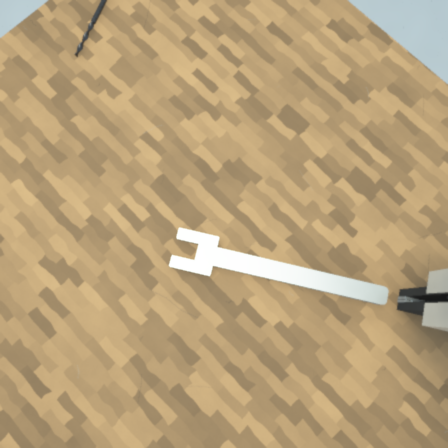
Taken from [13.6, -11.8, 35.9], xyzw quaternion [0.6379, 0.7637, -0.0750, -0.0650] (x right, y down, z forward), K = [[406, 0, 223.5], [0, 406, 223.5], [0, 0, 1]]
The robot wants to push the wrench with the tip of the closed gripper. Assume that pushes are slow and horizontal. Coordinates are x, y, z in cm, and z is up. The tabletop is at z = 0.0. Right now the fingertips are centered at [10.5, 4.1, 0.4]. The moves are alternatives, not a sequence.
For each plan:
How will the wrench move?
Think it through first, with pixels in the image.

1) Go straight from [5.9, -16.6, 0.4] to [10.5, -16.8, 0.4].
Center of mass: [269, 269]
Path: [185, 209] to [172, 259]
Looking along the push, its line passes 8.4 cm right of the center of mass.
Pushing on the right turns it counterclockwise.
Answer: It slides, and turns counterclockwise by about 15° (seen from above).

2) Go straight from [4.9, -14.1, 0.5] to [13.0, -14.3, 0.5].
Center of mass: [269, 269]
Path: [214, 203] to [194, 293]
Looking along the push, its line passes 5.9 cm right of the center of mass.
Pushing on the right turns it counterclockwise.
Answer: It slides, and turns counterclockwise by about 30° (seen from above).

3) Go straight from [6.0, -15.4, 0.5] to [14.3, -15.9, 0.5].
Center of mass: [269, 269]
Path: [197, 212] to [174, 304]
Looking along the push, its line passes 7.3 cm right of the center of mass.
Pushing on the right turns it counterclockwise.
Answer: It slides, and turns counterclockwise by about 35° (seen from above).
